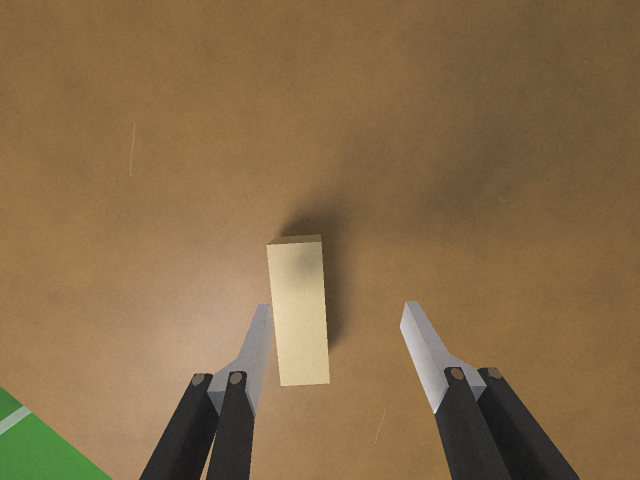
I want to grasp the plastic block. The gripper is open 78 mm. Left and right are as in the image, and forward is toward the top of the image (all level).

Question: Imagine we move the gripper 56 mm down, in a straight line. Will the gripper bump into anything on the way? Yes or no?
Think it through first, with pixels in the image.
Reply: Path of the gripper's tip: (337, 316) to (331, 282)
Height above the table: 69 mm to 13 mm
After 29 mm, a finger hits the plastic block at (280, 307).
Answer: Yes

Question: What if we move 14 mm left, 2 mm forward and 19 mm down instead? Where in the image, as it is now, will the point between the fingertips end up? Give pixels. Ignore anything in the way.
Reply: (314, 299)

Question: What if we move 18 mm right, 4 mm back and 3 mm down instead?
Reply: (365, 319)

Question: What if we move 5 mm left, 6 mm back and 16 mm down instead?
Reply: (327, 312)
